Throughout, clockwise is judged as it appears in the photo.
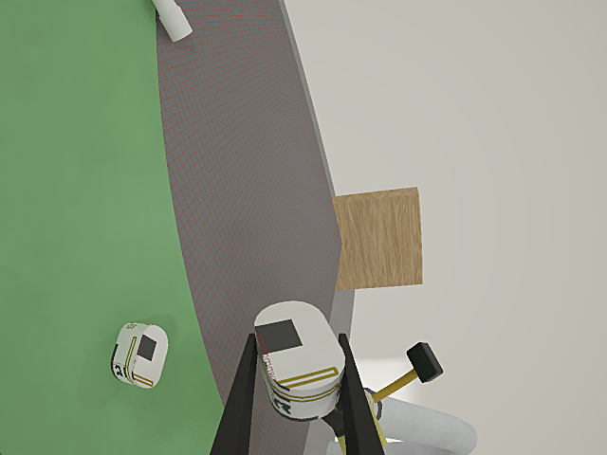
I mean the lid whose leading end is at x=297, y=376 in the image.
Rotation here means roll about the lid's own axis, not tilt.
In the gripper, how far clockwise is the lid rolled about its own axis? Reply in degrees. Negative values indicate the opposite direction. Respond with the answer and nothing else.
-18
